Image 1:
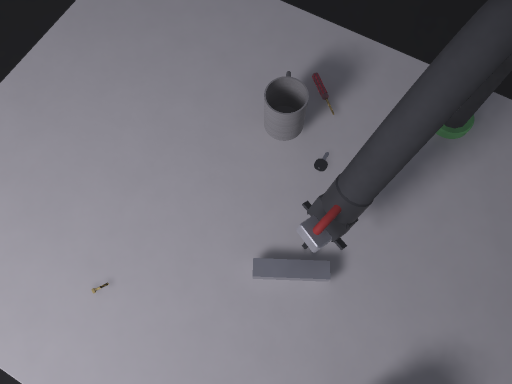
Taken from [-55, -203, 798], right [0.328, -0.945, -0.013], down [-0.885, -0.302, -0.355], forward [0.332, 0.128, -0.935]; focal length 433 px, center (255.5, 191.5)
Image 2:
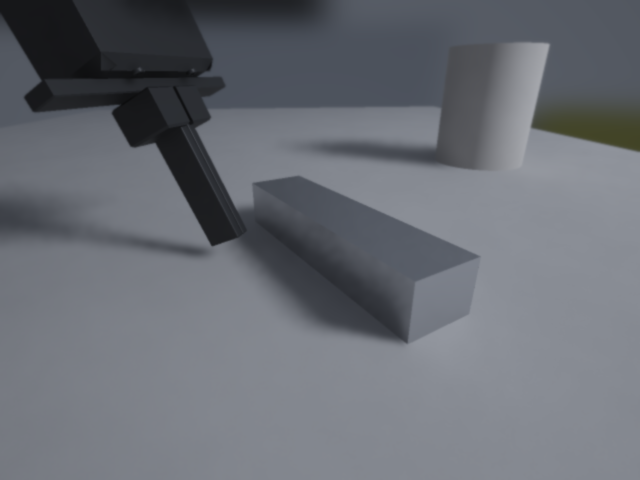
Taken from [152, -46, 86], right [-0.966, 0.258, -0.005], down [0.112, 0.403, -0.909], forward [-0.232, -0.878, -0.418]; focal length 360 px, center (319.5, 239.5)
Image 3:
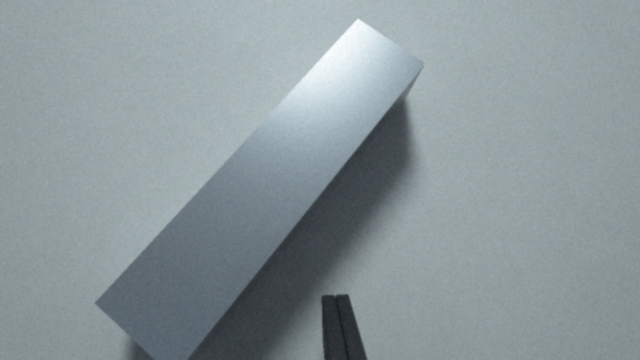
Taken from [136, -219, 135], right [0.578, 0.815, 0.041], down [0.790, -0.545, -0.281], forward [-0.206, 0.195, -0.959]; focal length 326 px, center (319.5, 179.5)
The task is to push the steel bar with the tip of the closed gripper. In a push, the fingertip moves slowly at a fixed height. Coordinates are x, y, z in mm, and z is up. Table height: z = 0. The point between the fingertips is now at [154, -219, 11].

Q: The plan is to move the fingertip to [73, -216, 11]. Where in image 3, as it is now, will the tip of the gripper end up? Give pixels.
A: [223, 139]

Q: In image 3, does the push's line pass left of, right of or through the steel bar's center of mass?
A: Left of it

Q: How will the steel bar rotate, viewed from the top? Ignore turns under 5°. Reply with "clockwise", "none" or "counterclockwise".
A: clockwise

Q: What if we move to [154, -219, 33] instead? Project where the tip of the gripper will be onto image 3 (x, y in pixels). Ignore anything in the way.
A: [342, 327]
